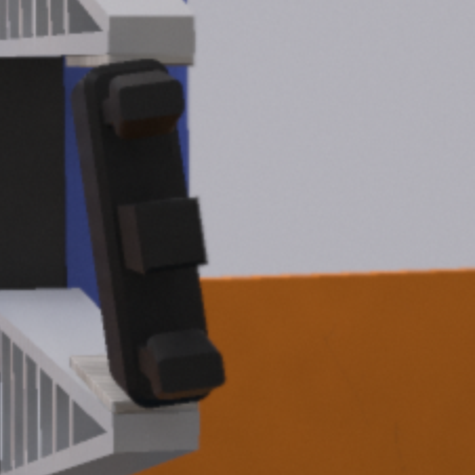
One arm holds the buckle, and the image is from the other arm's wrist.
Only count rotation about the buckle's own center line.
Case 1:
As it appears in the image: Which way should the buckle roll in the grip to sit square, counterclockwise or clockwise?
Clockwise
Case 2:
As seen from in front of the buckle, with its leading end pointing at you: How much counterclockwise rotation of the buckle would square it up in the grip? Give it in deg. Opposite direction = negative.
-7.1
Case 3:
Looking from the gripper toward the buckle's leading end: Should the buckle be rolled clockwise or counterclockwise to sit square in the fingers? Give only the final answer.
Counterclockwise
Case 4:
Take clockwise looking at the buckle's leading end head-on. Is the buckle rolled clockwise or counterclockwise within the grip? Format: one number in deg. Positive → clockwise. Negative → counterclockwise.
-7.1
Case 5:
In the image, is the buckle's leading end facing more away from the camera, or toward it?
Toward
